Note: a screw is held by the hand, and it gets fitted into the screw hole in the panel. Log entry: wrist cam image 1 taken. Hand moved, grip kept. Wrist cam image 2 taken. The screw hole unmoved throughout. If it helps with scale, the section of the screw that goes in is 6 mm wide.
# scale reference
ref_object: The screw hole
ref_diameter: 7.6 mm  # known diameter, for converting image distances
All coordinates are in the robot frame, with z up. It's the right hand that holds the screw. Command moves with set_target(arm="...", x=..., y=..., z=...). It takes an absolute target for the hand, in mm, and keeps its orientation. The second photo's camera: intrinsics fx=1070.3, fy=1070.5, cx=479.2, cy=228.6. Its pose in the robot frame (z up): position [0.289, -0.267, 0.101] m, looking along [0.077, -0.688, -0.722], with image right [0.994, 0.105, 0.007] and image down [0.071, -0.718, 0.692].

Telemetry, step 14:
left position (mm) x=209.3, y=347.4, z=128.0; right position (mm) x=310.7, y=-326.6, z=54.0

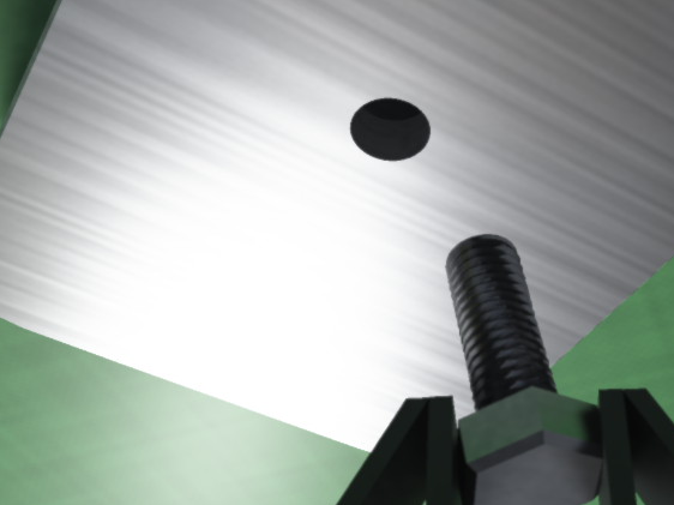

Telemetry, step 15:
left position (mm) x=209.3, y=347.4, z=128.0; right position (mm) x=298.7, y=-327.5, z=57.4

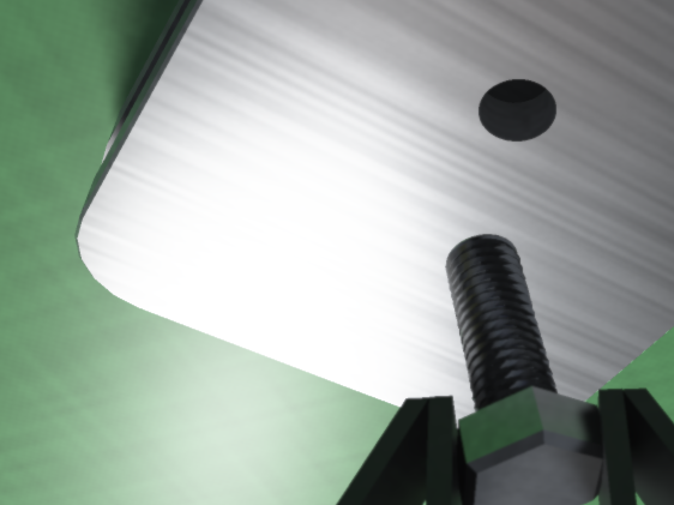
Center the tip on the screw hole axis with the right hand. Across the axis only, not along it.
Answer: set_target(arm="right", x=302.7, y=-330.2, z=57.4)
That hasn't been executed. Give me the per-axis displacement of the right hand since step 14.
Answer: x=-12.0, y=-0.9, z=3.4
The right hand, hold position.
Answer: set_target(arm="right", x=298.7, y=-327.5, z=57.4)
